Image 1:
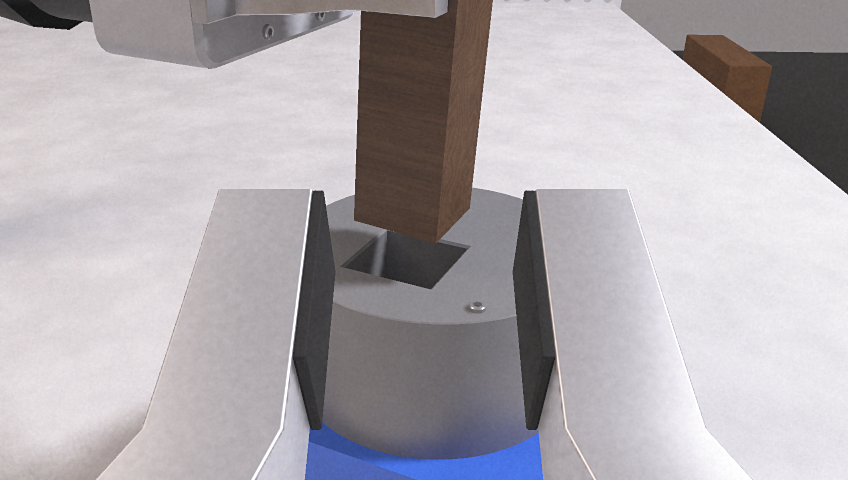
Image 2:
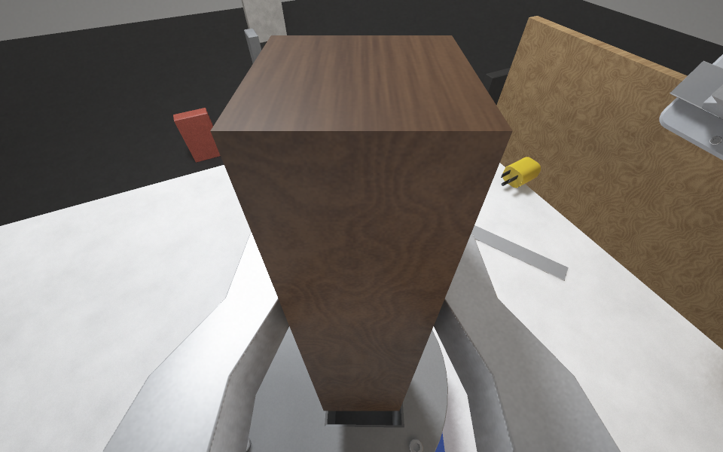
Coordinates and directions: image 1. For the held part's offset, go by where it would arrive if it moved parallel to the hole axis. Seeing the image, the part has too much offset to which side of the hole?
The right
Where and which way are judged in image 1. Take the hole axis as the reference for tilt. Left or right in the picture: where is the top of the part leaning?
Right
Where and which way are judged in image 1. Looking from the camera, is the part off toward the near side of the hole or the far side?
Far side
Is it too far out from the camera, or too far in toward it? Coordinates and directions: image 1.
Too far out from the camera, 0.8 mm.
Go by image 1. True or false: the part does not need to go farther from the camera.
True
